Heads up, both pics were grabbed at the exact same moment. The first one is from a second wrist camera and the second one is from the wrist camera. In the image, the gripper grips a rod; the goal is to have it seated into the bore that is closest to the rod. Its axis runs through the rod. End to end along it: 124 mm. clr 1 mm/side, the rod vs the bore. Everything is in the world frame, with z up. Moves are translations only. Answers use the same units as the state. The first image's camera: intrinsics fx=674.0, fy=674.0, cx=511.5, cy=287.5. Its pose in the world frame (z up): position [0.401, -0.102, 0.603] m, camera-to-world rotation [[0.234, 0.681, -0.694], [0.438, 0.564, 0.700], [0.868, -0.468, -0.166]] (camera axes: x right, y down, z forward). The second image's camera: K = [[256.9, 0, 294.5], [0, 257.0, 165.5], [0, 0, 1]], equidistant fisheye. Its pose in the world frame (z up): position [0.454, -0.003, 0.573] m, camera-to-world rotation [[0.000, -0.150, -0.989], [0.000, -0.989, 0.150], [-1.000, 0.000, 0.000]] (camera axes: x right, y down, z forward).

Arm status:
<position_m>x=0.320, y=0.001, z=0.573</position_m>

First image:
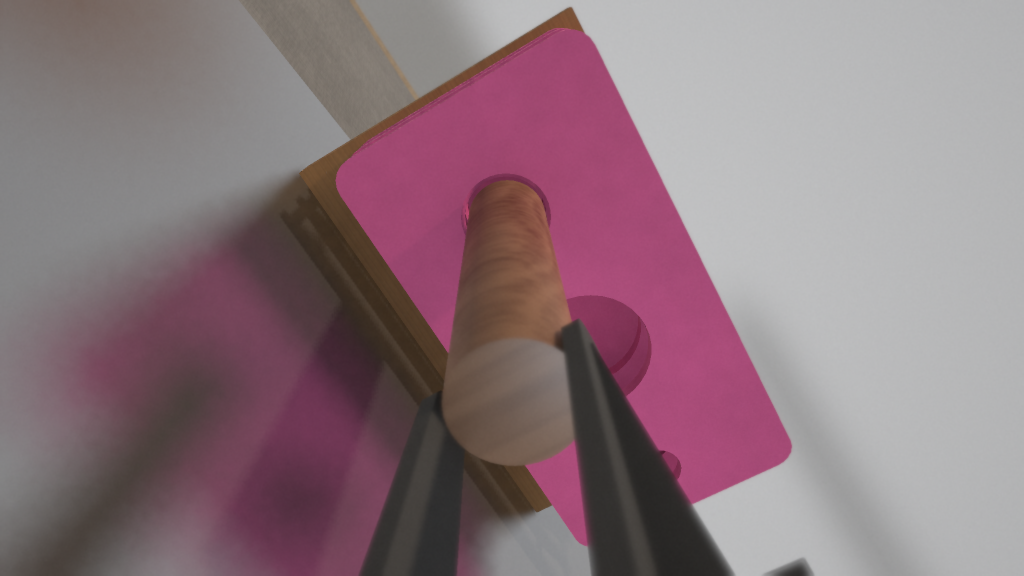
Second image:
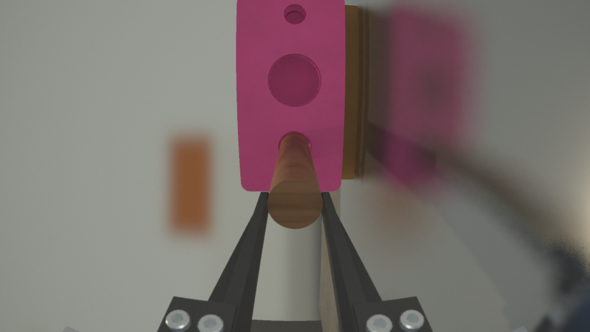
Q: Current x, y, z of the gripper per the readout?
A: x=0.320, y=0.001, z=0.573
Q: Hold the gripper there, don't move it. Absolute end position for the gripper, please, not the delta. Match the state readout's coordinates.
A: x=0.320, y=0.001, z=0.573
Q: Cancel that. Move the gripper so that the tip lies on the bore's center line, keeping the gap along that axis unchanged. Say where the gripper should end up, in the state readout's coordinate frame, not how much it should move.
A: x=0.320, y=0.001, z=0.573
